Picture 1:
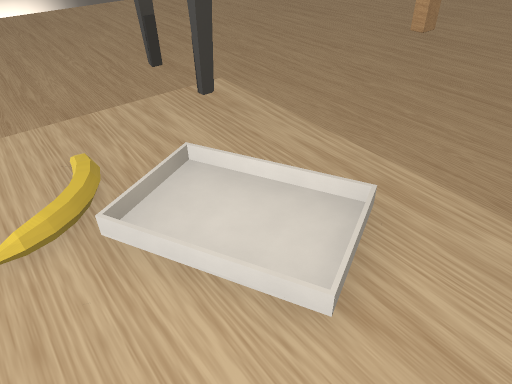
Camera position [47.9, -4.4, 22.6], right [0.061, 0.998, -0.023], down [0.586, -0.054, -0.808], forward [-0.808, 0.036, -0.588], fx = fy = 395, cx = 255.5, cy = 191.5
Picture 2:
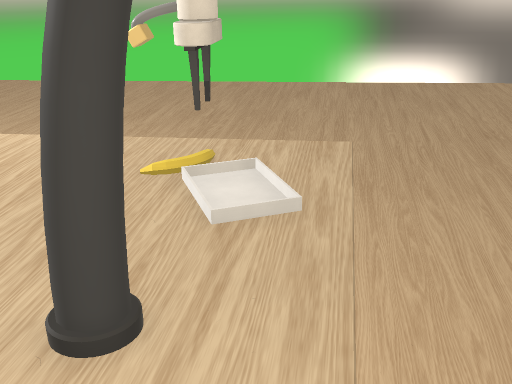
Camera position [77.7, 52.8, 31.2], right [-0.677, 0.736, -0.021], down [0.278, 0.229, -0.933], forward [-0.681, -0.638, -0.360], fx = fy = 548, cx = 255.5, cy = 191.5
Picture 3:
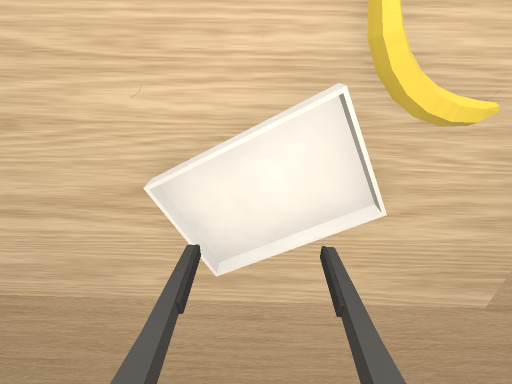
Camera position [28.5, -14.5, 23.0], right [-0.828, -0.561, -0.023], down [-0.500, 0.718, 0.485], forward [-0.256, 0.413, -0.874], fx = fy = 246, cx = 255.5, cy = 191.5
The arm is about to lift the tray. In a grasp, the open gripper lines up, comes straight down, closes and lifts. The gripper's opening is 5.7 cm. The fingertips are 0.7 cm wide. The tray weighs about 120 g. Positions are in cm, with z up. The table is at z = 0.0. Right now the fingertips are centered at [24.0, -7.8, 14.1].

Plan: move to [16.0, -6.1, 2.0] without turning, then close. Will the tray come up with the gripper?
No.

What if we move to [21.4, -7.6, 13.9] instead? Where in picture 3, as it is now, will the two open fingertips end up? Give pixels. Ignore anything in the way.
[242, 271] and [353, 273]

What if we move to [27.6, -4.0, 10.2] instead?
[136, 220] and [224, 221]

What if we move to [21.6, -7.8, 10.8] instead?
[246, 229] and [338, 231]

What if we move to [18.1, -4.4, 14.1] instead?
[259, 328] and [356, 330]

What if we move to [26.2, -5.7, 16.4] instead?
[115, 297] and [255, 299]

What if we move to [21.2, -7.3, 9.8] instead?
[247, 228] and [333, 229]

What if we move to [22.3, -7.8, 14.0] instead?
[231, 262] and [346, 264]

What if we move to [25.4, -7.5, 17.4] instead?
[138, 302] and [301, 305]
